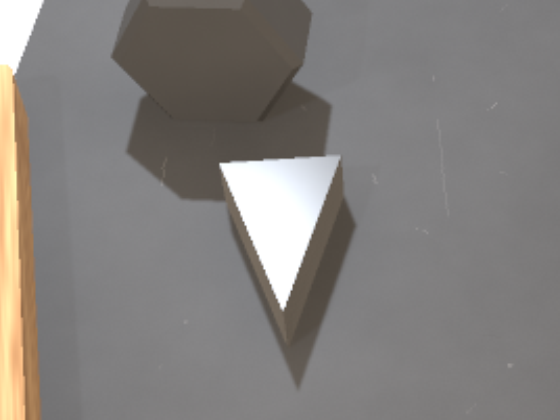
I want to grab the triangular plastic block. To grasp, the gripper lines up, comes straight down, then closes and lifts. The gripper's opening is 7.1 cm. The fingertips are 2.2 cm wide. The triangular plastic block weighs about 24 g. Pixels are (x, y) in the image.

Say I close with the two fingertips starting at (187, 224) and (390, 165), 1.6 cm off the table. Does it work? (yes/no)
yes
